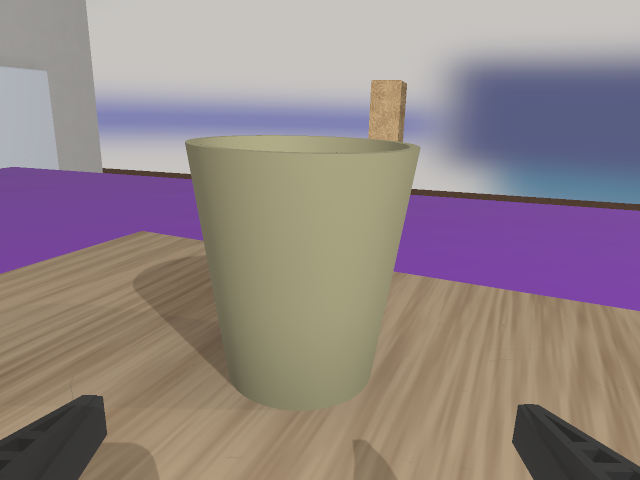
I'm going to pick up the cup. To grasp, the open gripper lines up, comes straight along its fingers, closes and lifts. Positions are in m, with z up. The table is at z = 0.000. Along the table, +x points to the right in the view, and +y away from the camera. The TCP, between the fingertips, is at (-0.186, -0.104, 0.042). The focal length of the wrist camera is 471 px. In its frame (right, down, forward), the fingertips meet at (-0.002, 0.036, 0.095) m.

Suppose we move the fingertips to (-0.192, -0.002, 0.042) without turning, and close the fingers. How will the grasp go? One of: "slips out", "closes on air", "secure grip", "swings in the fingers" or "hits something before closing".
secure grip
